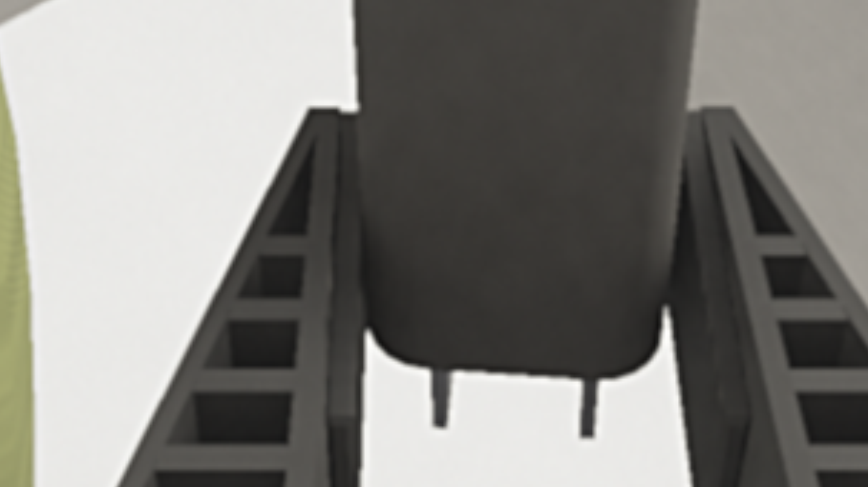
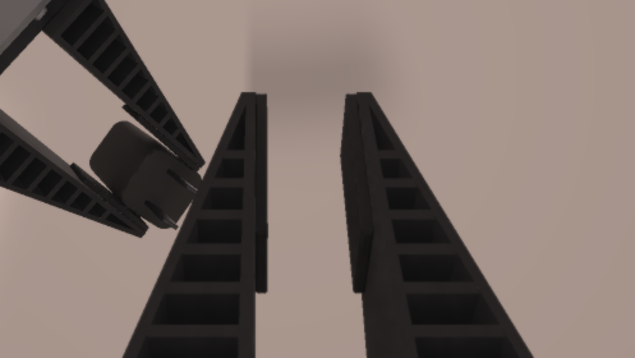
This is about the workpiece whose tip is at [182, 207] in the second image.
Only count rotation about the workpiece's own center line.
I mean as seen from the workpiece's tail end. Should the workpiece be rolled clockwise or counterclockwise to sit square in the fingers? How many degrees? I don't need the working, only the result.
5.7° counterclockwise
